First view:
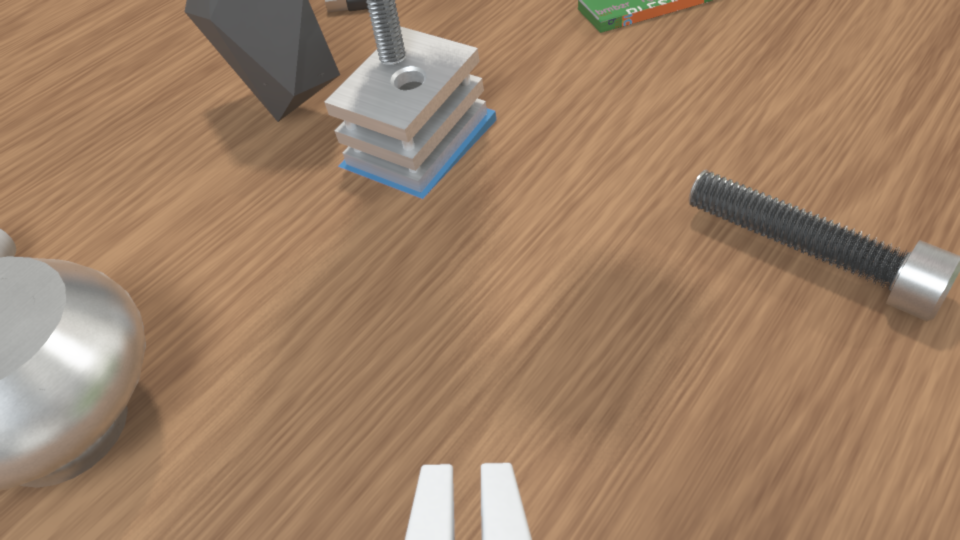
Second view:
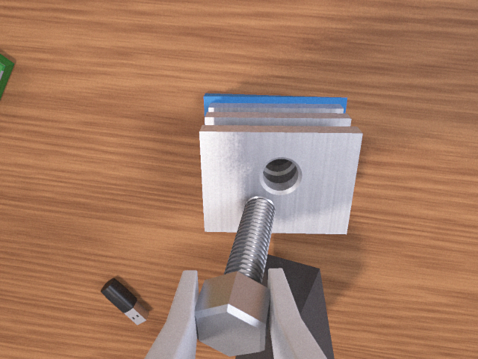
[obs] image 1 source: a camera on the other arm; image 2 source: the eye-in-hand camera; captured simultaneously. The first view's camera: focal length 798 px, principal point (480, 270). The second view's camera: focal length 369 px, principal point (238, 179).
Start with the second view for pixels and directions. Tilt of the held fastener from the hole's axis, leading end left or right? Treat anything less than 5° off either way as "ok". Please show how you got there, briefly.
Leading end at (260, 208)
50 mm back along its center line: (231, 322)
If it were straight, that would be at (264, 311)
The difference has a component of 34.4 px left
At about 3.83 px/mm, that's 34.4 / 3.83 = 9.0 mm
Its rear end leans asin(9.0 / 50) = 10° that way, so its leading end points right
Answer: Right

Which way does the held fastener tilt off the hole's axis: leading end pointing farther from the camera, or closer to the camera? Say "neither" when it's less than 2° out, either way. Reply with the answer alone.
Closer

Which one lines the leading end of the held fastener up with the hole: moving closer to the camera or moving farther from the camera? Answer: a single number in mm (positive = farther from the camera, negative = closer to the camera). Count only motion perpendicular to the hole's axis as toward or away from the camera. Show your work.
The second view: leading end at (260, 208), hole at (280, 176)
The first view: leading end at (393, 58), hole at (408, 78)
Let g be the gap along the axis, d the offset away from the second view's camera, and s the offset to the right in the second view
s ≈ -8.5 mm
In the second view it looks 10.6 mm out along the axis: 0.45 g + 0.89 d + 0.06 s = 10.6
In the first view it looks 9.4 mm out along the axis: 0.79 g + 0.36 d - 0.49 s = 9.4
Solving: g = 1.2 mm, d = 11.9 mm
Answer: -11.9
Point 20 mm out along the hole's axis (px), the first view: (398, 38)
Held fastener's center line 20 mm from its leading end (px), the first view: (383, 14)
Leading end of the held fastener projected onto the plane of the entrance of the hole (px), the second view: (260, 206)
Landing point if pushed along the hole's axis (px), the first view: (393, 61)
